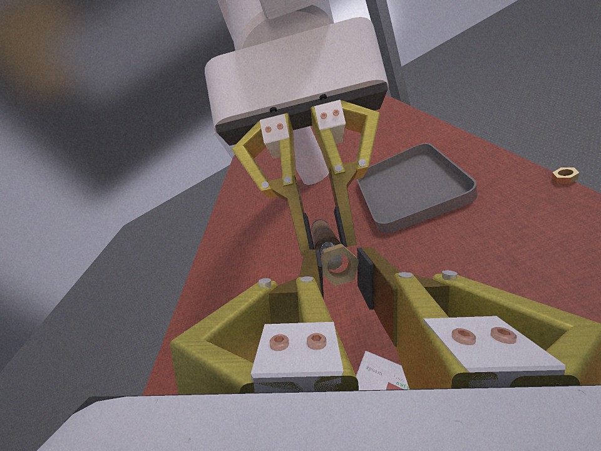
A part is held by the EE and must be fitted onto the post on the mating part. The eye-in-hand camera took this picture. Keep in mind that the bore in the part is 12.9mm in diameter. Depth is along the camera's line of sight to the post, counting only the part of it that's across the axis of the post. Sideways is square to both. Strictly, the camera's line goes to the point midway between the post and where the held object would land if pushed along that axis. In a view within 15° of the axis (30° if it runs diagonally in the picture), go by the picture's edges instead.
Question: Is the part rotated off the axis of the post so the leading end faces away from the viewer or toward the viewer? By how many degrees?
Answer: away, 3°
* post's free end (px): (332, 260)
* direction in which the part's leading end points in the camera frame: [0.04, -0.09, 1.00]
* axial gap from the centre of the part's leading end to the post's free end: 2.5 mm
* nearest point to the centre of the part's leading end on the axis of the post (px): (333, 262)
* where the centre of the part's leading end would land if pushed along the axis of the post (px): (336, 260)
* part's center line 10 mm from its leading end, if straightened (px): (339, 267)
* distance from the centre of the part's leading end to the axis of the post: 2.3 mm
